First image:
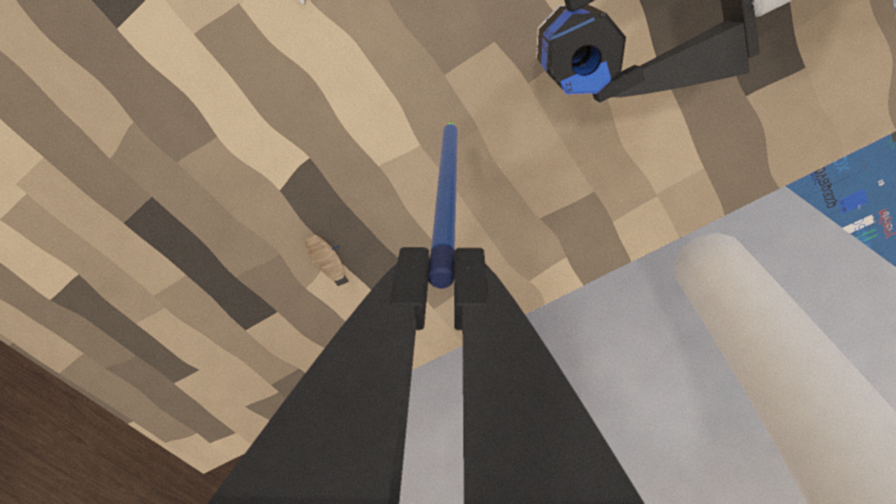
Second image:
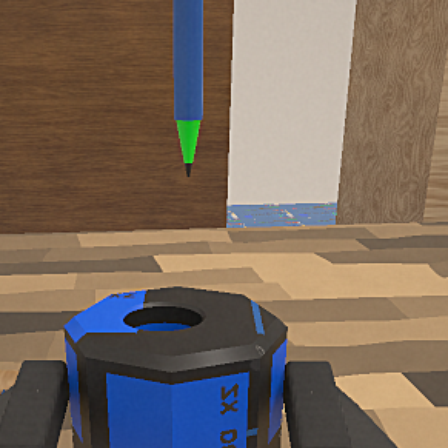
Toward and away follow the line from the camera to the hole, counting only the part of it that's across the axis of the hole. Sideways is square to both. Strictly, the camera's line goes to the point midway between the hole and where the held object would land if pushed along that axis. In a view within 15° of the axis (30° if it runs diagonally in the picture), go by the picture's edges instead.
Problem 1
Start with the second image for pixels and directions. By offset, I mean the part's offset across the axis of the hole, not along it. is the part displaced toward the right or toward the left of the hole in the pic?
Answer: toward the right

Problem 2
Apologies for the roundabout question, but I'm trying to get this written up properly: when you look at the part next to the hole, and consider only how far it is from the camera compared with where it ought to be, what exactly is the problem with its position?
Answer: It's too far from the camera

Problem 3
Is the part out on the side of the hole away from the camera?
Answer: Yes
